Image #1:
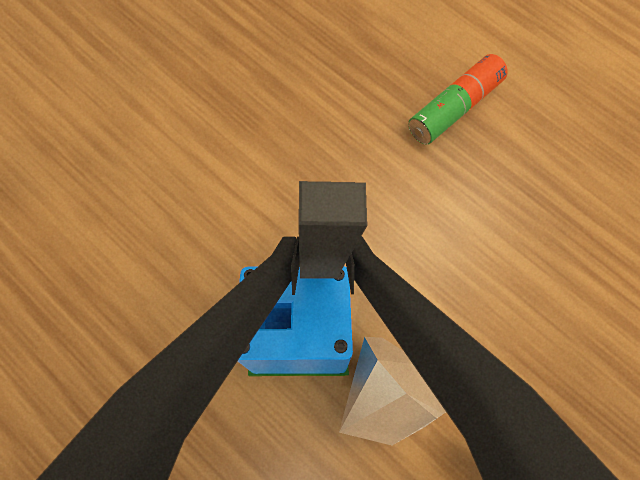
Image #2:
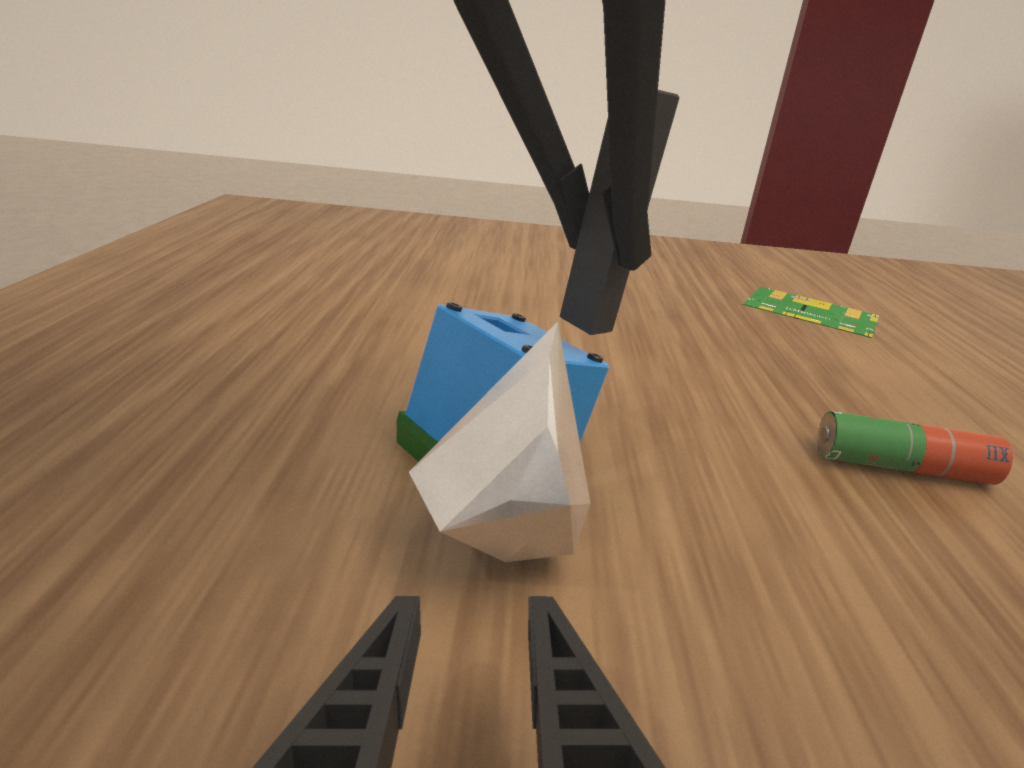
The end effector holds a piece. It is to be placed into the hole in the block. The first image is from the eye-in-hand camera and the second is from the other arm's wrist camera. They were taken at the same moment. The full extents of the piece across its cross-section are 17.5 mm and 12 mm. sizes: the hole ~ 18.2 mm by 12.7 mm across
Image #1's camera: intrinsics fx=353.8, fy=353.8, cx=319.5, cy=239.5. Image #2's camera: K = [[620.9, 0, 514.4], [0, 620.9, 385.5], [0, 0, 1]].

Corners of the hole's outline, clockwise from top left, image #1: (254, 302), (291, 302), (290, 328), (252, 328)
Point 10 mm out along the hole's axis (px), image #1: (269, 309)
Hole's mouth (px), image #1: (272, 315)
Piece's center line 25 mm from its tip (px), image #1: (321, 254)
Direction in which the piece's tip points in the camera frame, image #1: [-0.05, 0.27, 0.96]

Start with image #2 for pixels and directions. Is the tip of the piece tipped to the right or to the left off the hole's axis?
Right

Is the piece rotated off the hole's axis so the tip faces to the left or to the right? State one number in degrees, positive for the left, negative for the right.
-6
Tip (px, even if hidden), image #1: (318, 266)

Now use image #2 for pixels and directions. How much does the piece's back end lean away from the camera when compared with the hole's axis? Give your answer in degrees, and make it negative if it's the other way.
-12
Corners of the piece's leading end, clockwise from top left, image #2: (561, 318), (580, 316), (609, 332), (590, 335)
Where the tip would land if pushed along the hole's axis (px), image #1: (318, 274)
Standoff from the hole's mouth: 10.2 mm
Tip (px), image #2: (585, 325)
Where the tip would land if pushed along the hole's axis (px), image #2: (576, 349)
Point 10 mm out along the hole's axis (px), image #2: (509, 299)
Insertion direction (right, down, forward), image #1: [0.01, 0.47, 0.88]
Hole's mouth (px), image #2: (501, 324)
